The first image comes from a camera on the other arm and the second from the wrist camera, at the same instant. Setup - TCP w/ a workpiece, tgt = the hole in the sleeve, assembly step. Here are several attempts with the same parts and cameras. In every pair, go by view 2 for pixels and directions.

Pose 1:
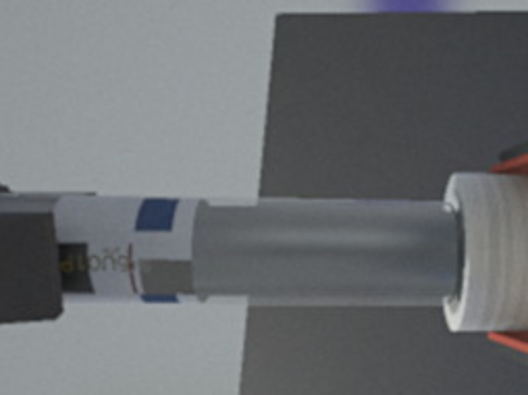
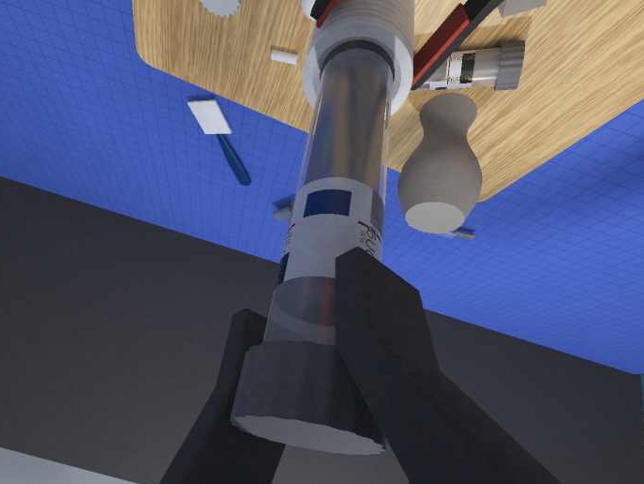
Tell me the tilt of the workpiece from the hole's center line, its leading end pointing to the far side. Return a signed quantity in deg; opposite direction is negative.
0

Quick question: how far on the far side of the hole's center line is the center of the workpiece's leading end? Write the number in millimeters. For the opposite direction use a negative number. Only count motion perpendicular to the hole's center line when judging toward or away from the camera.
0

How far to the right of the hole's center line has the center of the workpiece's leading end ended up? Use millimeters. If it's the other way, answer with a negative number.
0
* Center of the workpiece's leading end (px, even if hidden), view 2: [356, 82]
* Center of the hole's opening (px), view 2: [355, 81]

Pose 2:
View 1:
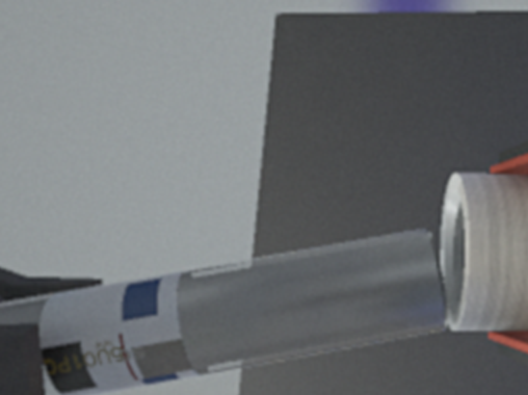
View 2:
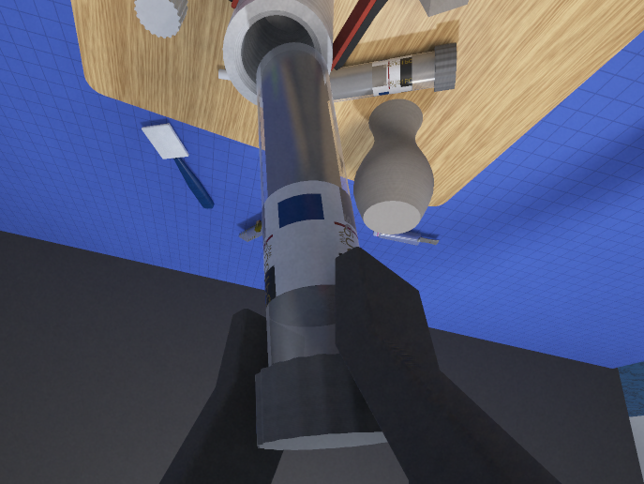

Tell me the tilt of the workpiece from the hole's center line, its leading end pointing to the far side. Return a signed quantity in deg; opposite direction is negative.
-6

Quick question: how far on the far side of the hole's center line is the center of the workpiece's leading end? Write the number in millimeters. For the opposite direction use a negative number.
2

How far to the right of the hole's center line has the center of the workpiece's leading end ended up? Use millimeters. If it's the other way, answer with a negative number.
5
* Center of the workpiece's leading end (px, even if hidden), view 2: [291, 76]
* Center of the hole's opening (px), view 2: [277, 60]

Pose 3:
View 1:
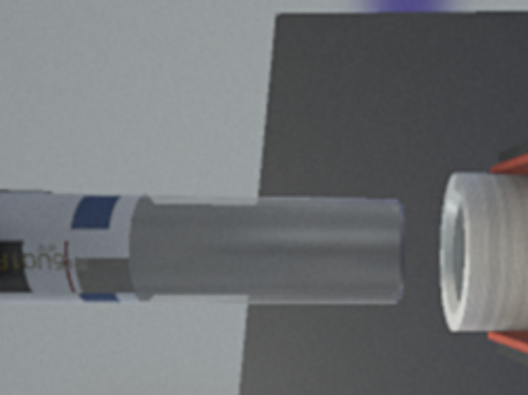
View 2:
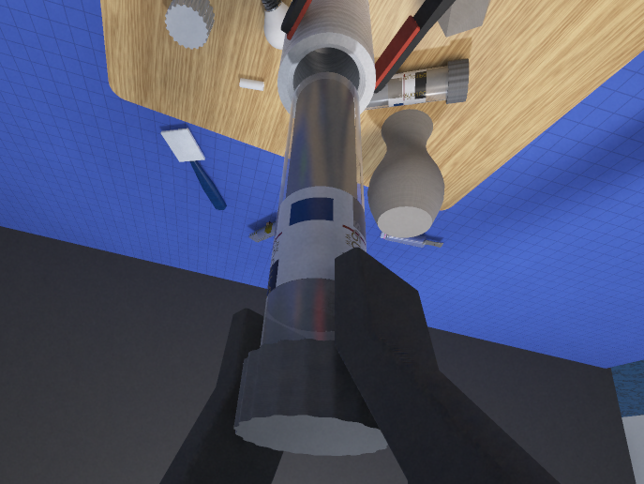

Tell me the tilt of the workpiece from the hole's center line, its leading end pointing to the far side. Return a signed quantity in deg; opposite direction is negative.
0

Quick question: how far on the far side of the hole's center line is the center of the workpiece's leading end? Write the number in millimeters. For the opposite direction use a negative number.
0

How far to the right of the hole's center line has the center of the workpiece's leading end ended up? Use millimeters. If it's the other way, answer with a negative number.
0
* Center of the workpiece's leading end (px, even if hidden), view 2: [325, 104]
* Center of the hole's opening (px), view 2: [325, 85]

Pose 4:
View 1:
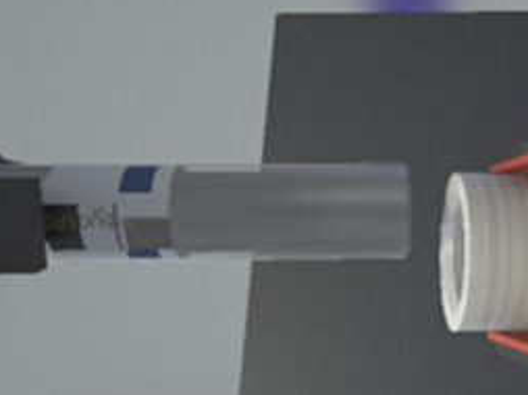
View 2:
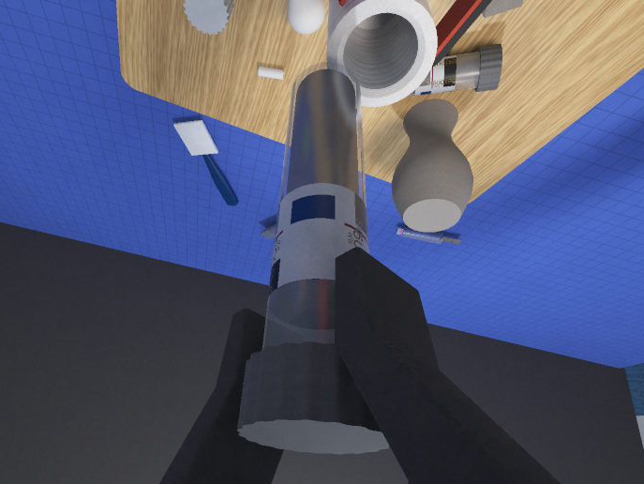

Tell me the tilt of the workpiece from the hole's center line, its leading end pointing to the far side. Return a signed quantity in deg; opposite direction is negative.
-2

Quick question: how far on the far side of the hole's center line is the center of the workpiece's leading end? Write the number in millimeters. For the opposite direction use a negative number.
5

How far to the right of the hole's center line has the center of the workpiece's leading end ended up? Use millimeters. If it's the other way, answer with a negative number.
-18
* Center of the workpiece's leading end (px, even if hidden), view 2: [325, 95]
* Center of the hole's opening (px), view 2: [380, 57]

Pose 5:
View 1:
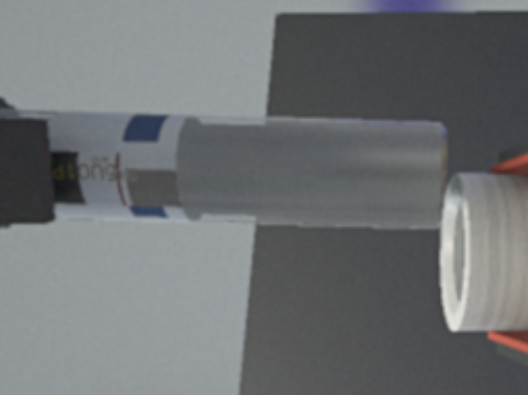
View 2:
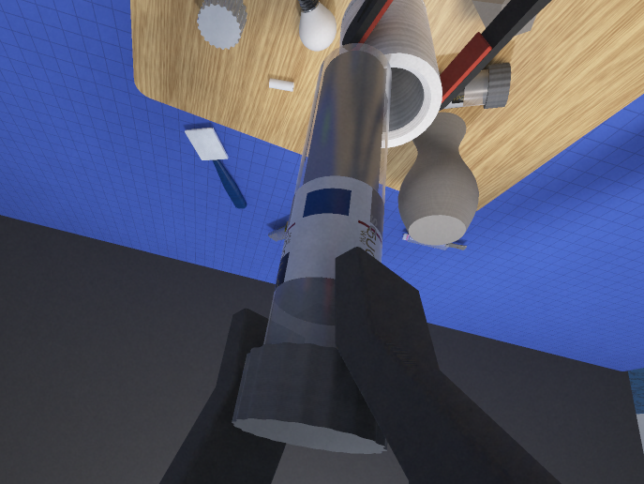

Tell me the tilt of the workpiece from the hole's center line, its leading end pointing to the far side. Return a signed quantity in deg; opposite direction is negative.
-3

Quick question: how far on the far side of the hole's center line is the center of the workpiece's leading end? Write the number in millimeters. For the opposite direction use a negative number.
-13

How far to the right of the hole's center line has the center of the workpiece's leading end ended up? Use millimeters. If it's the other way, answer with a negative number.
-10
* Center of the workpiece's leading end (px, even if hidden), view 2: [354, 77]
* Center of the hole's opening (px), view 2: [387, 105]

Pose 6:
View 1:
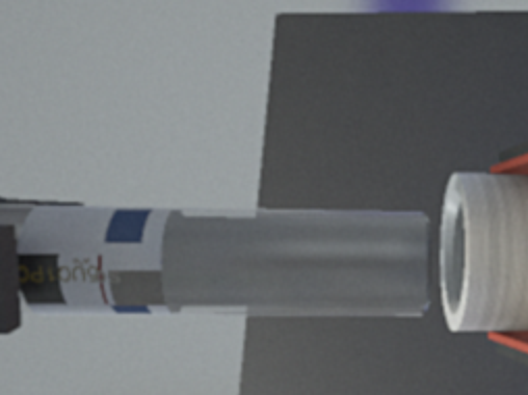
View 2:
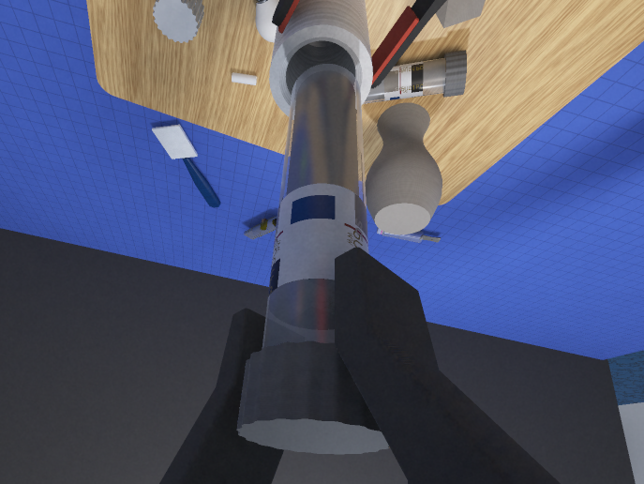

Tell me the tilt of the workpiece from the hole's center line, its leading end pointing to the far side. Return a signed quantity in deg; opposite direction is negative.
-1

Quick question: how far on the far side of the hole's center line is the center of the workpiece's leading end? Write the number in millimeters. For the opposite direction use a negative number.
2

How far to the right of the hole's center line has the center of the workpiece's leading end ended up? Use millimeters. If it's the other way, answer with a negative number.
2
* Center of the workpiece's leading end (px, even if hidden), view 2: [325, 96]
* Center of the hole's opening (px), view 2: [320, 81]
